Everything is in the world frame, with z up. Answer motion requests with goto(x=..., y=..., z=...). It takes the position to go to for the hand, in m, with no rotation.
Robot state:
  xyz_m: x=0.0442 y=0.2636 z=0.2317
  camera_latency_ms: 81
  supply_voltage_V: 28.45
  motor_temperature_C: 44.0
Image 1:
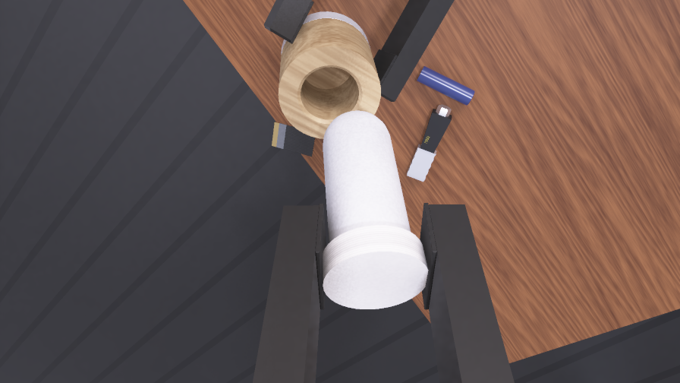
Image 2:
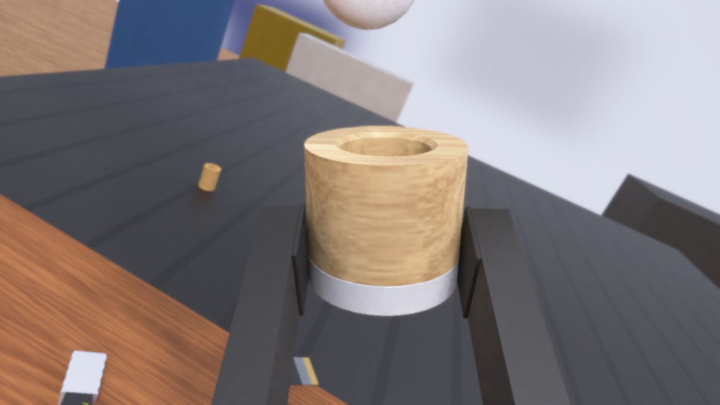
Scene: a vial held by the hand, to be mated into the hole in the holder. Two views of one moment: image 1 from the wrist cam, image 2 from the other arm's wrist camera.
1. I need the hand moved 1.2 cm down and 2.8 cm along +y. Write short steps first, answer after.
Now at x=0.0442 y=0.2636 z=0.2317
Move by x=0.0000 y=0.0280 z=-0.0120
x: 0.0442 + 0.0000 = 0.0442
y: 0.2636 + 0.0280 = 0.2916
z: 0.2317 - 0.0120 = 0.2197
Final answer: goto(x=0.0442, y=0.2916, z=0.2197)
